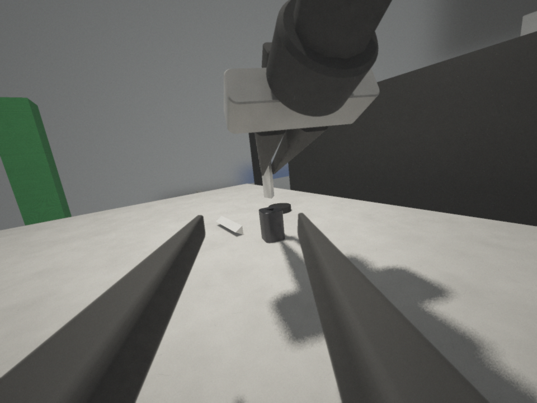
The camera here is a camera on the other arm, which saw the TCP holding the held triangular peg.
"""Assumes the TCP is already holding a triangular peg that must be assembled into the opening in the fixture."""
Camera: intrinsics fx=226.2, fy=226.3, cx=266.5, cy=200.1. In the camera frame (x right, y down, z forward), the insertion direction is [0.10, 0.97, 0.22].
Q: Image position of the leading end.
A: [270, 197]

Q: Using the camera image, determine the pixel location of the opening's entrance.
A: [270, 209]

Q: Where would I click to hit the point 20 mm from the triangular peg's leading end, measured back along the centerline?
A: [268, 184]

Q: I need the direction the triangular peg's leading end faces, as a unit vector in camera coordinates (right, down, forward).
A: [0.09, 0.96, 0.27]

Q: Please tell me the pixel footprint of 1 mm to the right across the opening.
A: 0.7

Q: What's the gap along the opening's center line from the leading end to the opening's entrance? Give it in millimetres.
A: 19 mm

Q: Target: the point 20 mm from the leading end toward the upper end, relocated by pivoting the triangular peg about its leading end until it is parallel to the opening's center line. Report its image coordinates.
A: [268, 184]

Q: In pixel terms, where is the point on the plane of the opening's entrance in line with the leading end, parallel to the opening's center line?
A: [271, 209]

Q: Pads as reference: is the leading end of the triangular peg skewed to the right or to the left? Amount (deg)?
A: 0 deg

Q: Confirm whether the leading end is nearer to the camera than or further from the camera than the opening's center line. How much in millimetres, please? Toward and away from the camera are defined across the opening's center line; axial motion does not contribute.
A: Hard to tell from this view: probably between 20 mm nearer and 5 mm further. A closer look or another angle would help.

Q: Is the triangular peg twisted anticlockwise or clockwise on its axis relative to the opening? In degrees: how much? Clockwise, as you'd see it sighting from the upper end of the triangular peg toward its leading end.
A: Can't tell exactly from this view: probably between 22 deg clockwise and 22 deg anticlockwise. I'd look again from closer, or from another side.

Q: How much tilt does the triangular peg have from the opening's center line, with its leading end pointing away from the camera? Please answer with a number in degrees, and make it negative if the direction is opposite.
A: 3
